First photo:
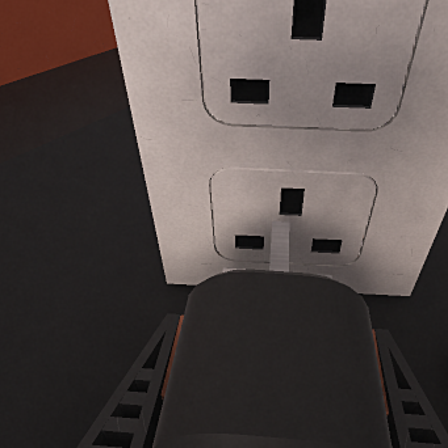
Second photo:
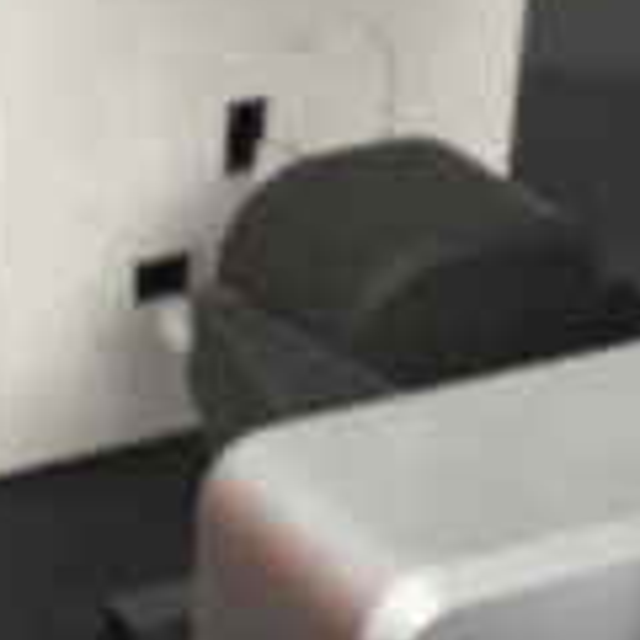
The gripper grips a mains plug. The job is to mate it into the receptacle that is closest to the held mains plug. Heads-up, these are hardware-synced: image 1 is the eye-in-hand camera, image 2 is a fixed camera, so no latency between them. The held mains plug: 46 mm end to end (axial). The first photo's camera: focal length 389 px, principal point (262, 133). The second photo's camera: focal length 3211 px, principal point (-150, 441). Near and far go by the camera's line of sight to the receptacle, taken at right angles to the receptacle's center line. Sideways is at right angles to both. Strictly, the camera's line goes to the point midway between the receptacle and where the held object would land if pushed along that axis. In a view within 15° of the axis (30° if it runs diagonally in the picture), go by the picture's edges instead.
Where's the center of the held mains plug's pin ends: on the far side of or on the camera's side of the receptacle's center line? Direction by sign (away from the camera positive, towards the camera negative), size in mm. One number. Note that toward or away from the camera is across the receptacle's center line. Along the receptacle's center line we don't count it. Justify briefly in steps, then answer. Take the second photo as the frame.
The second photo: leading end at (265, 225), receptacle at (242, 192)
The first photo: leading end at (278, 251), receptacle at (289, 221)
Let g be the gap along the axis, d the offset away from the second photo's camera, and s the offset downward in the second photo
s ≈ 1.6 mm
In the second photo it looks 4.7 mm out along the axis: 0.64 g + 0.77 d = 4.7
In the first photo it looks -2.9 mm across the axis (right is positive): 0.72 d - 0.7 s = -2.9
Solving: g = 10.3 mm, d = -2.5 mm
Final answer: -2.5

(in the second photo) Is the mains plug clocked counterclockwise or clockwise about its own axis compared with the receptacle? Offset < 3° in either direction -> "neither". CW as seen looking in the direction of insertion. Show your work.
Across its leading end, its midline runs from (260, 310) to (270, 137)
Matched to the receptacle, that would run from (260, 310) to (270, 137)
So it's rolled about 0°
Final answer: neither

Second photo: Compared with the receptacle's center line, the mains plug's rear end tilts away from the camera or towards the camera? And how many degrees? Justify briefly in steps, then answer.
If it were straight, the mains plug would be seen about 41° from end-on
It's seen about 39° from end-on
Its rear end leans 41 - 39 = 2° towards the camera, so its leading end points away from the camera
Final answer: 2° towards
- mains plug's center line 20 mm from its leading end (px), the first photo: (275, 330)
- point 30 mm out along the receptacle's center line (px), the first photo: (291, 331)
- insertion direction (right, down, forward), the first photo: [0.04, -0.58, 0.81]
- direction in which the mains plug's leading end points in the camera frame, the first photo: [0.06, -0.57, 0.82]
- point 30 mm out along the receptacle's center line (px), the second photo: (376, 287)
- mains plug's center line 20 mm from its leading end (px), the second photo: (353, 290)
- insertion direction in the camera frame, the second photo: [-0.43, -0.43, 0.79]
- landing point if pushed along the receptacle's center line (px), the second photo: (221, 193)
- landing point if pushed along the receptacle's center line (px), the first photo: (279, 220)
